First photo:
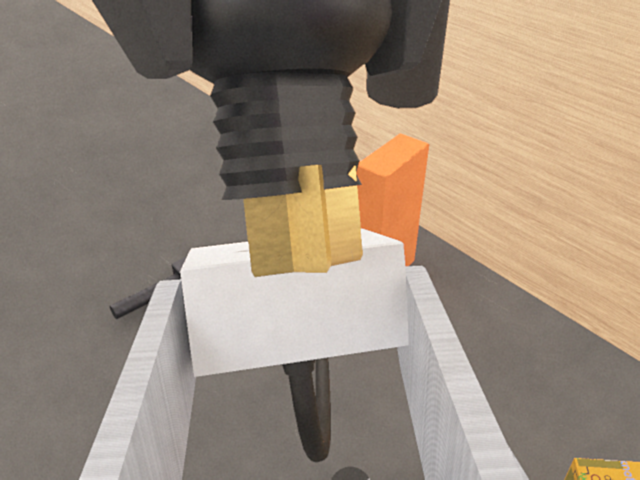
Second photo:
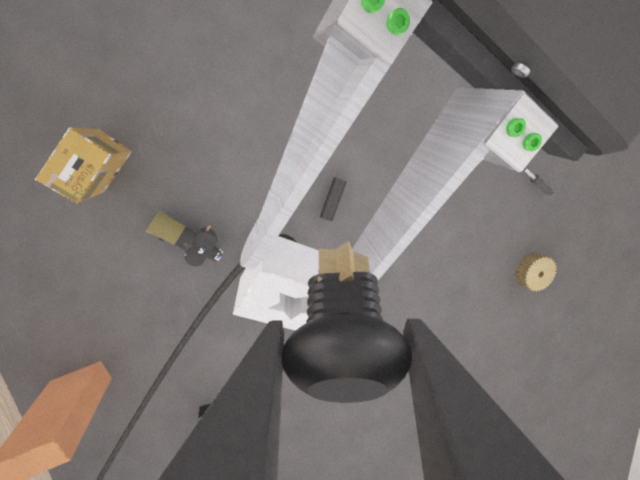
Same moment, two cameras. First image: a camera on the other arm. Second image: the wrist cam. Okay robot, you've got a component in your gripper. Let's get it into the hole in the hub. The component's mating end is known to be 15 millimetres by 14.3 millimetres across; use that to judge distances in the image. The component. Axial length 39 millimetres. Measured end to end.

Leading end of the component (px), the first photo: (302, 266)
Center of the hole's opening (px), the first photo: (285, 246)
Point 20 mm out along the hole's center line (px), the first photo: (272, 132)
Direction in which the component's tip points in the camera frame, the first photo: [0.10, 0.99, 0.11]
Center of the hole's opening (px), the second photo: (293, 306)
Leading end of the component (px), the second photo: (341, 257)
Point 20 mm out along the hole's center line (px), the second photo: (290, 360)
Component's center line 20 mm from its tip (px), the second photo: (344, 316)
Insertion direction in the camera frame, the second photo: [0.01, -0.73, 0.68]
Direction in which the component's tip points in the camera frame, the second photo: [0.01, -0.72, 0.69]
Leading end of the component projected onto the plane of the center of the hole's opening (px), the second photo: (341, 255)
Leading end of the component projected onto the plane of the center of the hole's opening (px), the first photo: (303, 272)

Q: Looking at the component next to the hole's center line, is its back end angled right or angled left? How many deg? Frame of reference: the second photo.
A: 0°

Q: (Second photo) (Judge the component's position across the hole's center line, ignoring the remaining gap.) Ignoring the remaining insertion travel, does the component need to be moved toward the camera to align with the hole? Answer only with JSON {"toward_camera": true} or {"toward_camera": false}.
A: {"toward_camera": false}

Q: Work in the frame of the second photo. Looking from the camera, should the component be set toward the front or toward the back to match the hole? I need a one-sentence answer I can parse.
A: It should be set toward the back.
